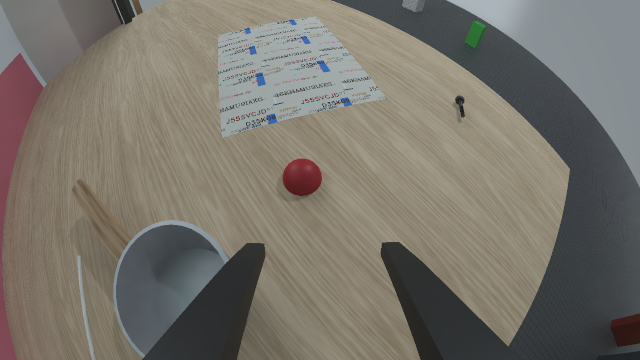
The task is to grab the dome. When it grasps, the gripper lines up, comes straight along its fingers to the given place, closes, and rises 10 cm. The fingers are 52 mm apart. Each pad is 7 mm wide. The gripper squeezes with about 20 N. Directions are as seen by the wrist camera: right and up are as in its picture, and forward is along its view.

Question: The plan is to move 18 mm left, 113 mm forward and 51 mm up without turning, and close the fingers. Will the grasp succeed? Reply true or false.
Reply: false
